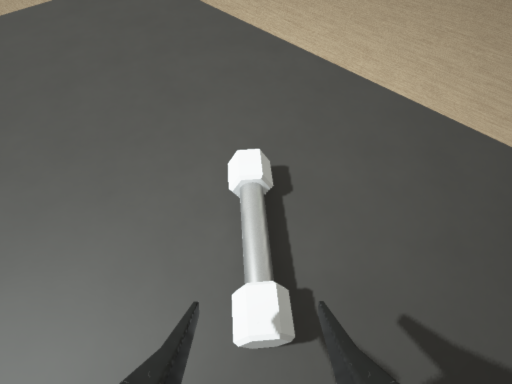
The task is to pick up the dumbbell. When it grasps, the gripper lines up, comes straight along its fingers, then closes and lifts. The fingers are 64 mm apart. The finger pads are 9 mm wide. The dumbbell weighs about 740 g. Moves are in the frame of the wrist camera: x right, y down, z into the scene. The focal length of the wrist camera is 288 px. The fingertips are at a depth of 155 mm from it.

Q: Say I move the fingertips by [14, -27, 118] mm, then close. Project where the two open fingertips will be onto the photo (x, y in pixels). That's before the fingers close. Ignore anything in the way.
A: [238, 229] and [306, 228]

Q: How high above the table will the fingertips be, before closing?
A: 12 mm

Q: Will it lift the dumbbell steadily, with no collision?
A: Yes
